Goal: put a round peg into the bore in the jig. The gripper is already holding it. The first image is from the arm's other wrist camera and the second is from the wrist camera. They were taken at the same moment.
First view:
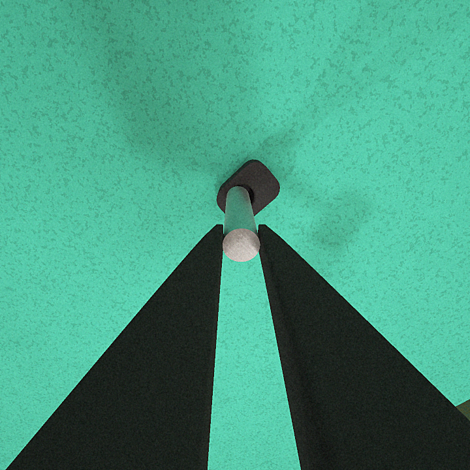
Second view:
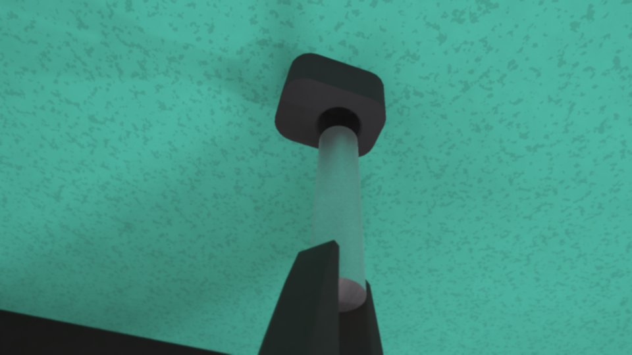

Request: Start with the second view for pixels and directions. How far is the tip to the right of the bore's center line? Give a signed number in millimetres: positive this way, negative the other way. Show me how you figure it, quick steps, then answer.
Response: Tip at (338, 142), bore at (338, 126)
Gap along the axis ≈ 7.6 mm
Pushed straight in, it lands at (339, 133)
Its miss has a component of 1.3 px to the right
Scale that way ≈ 1.99 px/mm
Offset = 1.3 / 1.99 = 0.7 mm
Final answer: 0.7
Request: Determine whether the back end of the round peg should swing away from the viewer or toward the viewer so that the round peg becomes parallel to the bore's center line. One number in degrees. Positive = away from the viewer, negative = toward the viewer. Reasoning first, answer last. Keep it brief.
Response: If it were straight, the round peg would be seen about 36° from end-on
It's seen about 34° from end-on
Its back end leans 36 - 34 = 2° toward the viewer, so its tip points away from the viewer
Final answer: 2
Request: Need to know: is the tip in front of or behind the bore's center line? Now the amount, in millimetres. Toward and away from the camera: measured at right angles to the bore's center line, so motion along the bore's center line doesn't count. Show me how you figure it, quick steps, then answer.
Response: The second view: tip at (338, 142), bore at (338, 126)
The first view: tip at (237, 197), bore at (241, 197)
Let g be the gap along the axis, d the offset away from the second view's camera, and s the offset to the right in the second view
s ≈ 0.7 mm
In the second view it looks 7.5 mm out along the axis: 0.55 g + 0.83 d = 7.5
In the first view it looks -0.3 mm out along the axis: 0.22 g - 0.63 d + 0.75 s = -0.3
Solving: g = 7.6 mm, d = 4.0 mm
Final answer: Behind, 4.0 mm
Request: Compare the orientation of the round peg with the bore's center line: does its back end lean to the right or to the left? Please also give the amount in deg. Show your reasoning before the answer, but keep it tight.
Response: Tip at (338, 142)
50 mm back along its center line: (337, 213)
If it were straight, that would be at (331, 216)
The difference has a component of 5.4 px to the right
At about 2.54 px/mm, that's 5.4 / 2.54 = 2.1 mm
Its back end leans asin(2.1 / 50) = 2° that way, so its tip points to the left
Final answer: Right, 2 degrees
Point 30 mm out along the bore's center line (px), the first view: (242, 206)
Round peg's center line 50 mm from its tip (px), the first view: (239, 219)
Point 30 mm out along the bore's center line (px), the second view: (334, 164)
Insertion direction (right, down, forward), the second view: [0.10, -0.65, 0.75]
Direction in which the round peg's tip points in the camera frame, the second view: [0.05, -0.63, 0.78]
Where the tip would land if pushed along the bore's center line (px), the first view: (237, 195)
